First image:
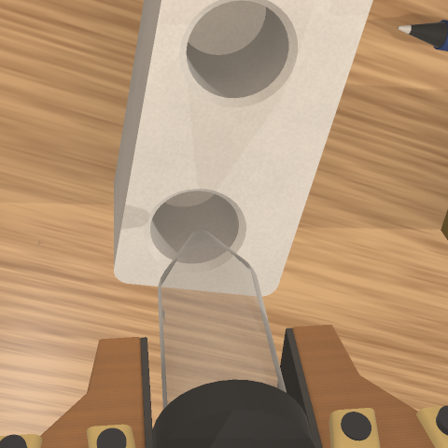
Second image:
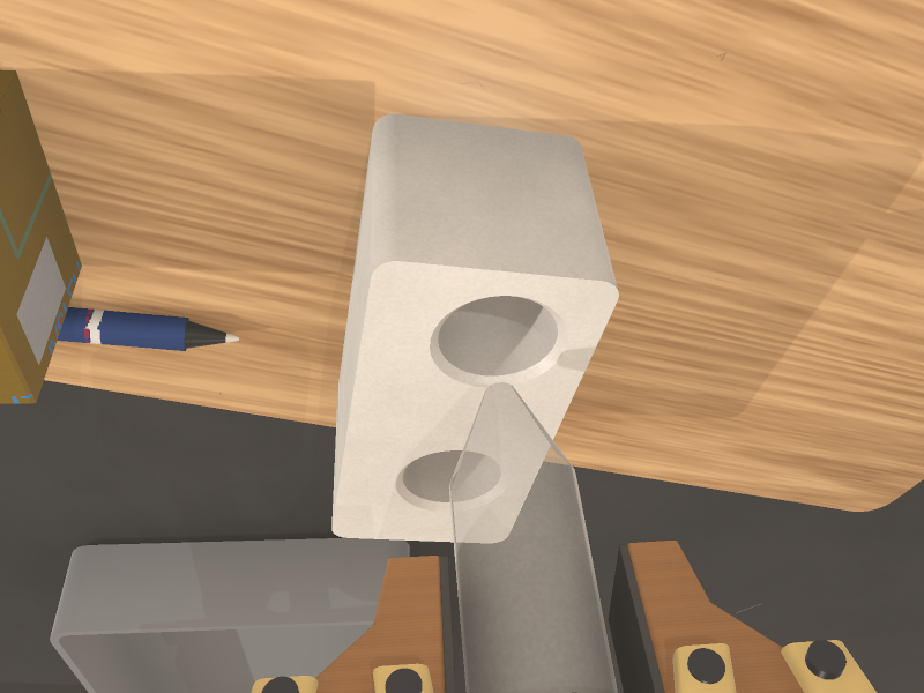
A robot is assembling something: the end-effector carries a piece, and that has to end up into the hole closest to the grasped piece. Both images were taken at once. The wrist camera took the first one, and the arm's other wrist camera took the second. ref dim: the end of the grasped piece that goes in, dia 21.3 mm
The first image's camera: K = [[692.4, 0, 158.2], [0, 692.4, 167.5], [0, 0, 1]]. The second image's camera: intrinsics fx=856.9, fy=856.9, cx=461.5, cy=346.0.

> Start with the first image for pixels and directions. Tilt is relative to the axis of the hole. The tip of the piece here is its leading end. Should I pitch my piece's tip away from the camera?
No.
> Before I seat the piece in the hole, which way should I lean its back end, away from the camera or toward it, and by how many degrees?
Away from the camera, by 3 degrees.
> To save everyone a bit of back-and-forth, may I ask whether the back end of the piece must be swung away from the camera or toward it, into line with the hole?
Away
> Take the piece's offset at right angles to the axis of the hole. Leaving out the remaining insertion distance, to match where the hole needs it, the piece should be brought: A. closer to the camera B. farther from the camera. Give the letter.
B
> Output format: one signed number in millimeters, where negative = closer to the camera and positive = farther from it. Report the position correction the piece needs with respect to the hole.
3.6
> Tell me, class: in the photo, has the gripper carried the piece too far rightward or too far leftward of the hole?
It has carried it too far rightward.
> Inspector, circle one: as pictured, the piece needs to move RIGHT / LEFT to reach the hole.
Left
